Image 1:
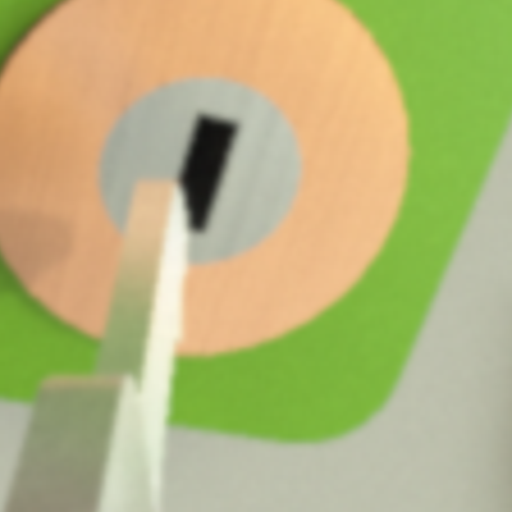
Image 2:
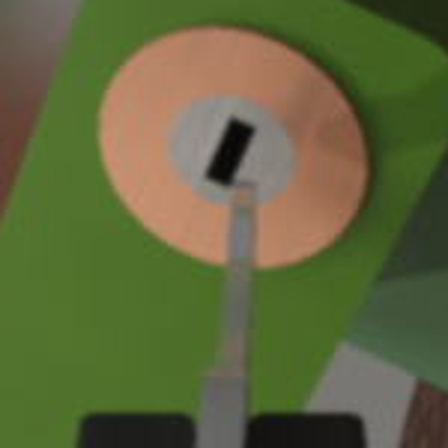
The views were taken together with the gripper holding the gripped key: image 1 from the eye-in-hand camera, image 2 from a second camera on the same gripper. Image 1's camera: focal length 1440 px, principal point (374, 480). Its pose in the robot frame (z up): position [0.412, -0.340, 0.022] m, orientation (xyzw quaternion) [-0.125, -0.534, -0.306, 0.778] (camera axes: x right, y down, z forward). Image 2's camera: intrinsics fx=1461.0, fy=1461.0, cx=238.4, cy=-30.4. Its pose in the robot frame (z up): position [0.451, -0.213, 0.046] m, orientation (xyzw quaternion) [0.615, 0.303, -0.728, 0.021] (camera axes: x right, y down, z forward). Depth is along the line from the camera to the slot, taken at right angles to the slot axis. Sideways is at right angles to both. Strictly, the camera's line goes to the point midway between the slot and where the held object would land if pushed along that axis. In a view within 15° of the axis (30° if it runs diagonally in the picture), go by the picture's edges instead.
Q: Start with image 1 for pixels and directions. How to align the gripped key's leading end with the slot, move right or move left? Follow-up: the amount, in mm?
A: 3.1 mm right

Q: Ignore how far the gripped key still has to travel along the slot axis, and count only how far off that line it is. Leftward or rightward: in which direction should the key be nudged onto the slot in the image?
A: Rightward

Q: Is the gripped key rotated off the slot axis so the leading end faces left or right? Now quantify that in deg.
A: 10° right

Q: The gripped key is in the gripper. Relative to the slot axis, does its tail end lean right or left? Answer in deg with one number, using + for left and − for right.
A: 10

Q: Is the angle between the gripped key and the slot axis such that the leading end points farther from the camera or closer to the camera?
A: Farther

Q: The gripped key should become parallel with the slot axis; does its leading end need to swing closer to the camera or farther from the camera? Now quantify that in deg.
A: 6° closer

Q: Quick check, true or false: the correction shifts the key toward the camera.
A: False

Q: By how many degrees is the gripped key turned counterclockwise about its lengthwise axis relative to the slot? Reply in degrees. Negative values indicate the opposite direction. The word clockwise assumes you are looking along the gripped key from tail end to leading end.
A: 21

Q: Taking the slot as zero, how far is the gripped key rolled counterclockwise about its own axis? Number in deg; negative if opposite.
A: 21
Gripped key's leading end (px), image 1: (166, 219)
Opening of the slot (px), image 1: (201, 174)
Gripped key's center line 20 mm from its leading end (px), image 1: (139, 378)
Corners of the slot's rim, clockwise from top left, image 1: (197, 111), (241, 122), (205, 234), (162, 225)
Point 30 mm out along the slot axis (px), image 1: (288, 431)
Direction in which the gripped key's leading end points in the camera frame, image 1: [-0.05, -0.57, 0.82]
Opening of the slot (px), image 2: (230, 152)
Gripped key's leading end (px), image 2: (245, 190)
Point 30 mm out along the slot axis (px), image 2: (145, 327)
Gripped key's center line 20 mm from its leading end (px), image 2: (235, 327)
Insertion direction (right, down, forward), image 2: [0.24, -0.40, 0.88]
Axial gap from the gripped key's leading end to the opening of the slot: 6.3 mm
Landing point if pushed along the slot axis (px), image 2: (259, 158)
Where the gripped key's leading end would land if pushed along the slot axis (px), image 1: (153, 175)
